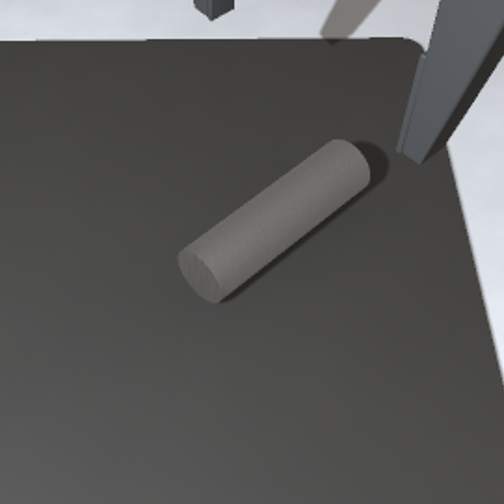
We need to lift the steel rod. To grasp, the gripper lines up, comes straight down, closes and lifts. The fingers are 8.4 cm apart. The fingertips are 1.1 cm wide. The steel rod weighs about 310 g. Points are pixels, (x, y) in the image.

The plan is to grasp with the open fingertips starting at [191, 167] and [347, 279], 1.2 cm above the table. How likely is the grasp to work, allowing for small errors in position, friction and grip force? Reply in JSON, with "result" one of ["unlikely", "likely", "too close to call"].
{"result": "likely"}
